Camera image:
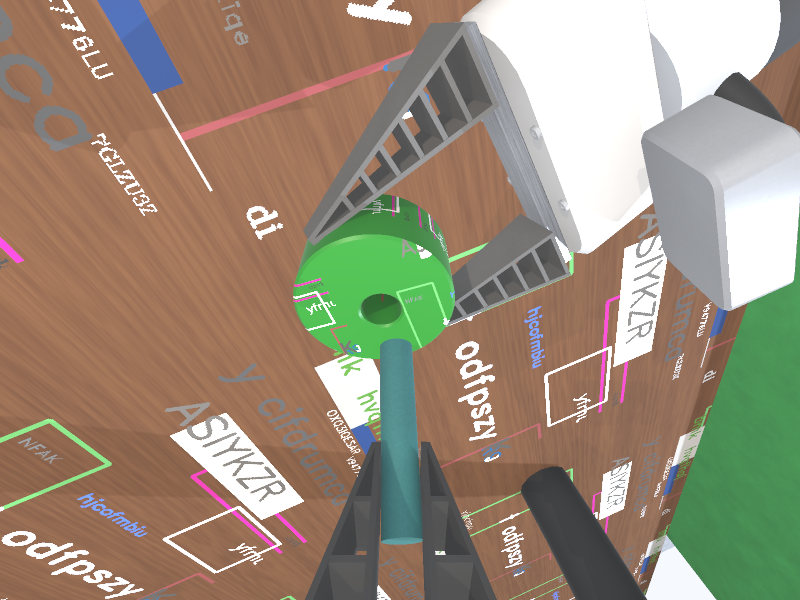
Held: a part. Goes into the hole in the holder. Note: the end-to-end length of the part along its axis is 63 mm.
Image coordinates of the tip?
[396, 347]
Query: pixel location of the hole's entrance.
[381, 311]
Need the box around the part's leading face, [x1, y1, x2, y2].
[379, 338, 412, 355]
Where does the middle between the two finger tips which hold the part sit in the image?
[400, 460]
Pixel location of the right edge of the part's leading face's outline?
[412, 346]
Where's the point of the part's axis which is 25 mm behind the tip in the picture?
[398, 411]
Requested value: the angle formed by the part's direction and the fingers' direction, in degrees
24
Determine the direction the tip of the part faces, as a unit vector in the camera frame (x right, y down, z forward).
[-0.04, -0.79, 0.61]
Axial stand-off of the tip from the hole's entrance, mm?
11 mm
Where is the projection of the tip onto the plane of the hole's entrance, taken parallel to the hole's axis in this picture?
[395, 326]
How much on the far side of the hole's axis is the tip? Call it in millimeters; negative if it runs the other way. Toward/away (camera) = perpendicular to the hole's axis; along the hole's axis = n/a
8
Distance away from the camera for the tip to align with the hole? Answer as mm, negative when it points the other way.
-8
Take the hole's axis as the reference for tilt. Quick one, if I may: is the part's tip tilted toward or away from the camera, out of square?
Toward
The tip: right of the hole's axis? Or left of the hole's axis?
right
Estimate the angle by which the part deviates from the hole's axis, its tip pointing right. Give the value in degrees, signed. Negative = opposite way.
-1
